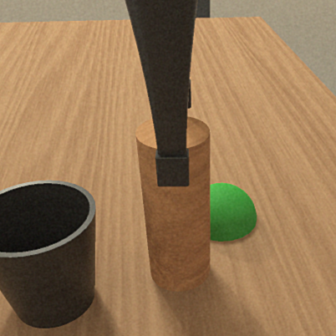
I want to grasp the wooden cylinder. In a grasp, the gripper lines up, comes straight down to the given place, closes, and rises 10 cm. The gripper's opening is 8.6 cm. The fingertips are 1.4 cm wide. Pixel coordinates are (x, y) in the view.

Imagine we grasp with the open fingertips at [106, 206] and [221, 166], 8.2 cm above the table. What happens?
It's held firmly, and lifts cleanly.
